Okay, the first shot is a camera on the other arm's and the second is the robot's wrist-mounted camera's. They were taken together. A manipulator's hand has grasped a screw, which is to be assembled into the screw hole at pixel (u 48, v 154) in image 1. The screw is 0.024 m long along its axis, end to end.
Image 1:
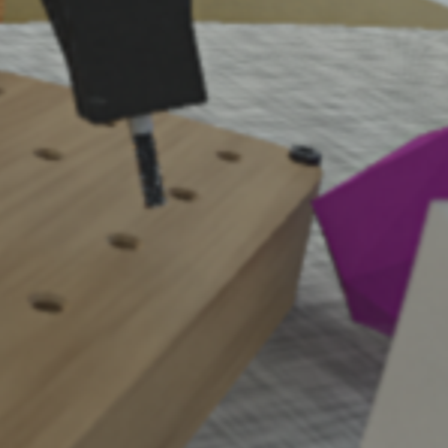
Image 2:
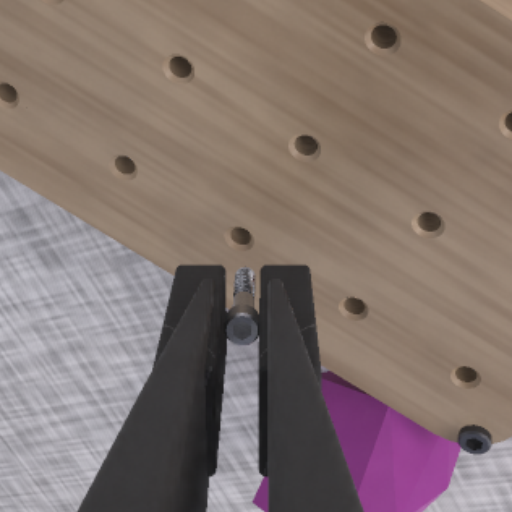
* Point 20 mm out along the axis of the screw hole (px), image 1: [60, 49]
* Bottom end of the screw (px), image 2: [245, 275]
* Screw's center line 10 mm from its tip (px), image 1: [144, 142]
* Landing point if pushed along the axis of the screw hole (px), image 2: [252, 258]
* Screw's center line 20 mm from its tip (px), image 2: [242, 320]
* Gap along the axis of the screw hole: 5.4 mm
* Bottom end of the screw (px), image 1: [155, 205]
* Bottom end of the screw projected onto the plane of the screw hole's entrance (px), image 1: [150, 237]
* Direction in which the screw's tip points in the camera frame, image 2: [0.00, -0.27, 0.96]

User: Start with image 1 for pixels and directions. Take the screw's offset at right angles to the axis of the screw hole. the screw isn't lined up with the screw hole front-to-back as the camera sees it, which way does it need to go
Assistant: back, away from the camera

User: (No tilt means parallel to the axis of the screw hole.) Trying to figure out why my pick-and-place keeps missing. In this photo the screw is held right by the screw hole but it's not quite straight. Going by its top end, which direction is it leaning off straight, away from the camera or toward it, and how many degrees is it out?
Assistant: Away from the camera, 13°

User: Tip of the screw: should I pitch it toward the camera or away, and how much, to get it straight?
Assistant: Away, 13°
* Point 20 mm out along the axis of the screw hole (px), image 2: [412, 295]
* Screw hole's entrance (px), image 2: [428, 224]

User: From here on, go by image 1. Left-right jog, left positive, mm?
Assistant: 19.2 mm

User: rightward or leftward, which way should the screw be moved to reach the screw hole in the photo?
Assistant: leftward

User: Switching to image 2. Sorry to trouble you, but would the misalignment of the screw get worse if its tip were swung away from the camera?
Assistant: Yes

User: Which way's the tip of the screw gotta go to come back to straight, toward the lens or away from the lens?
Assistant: Toward
